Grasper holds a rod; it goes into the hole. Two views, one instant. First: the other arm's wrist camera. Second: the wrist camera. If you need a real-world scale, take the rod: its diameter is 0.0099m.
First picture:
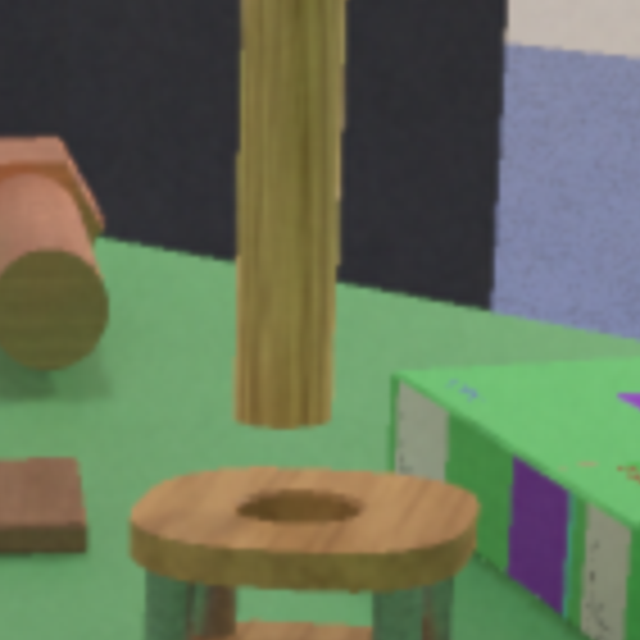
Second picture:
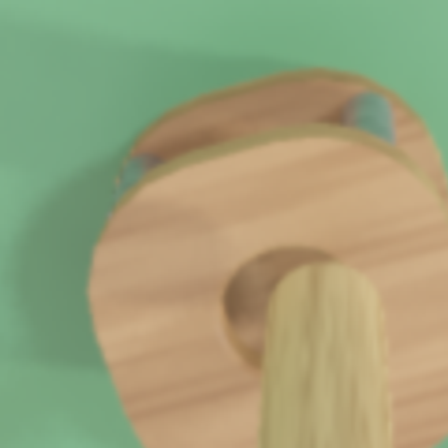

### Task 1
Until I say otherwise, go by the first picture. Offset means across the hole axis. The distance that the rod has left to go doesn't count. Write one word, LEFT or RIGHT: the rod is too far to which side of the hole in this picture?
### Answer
LEFT

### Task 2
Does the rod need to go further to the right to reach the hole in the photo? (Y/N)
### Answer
Y

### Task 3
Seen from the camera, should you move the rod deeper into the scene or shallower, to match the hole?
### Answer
Shallower

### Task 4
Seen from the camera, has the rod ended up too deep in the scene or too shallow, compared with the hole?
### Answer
Too deep

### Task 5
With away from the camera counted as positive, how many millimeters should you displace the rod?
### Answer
-4 mm
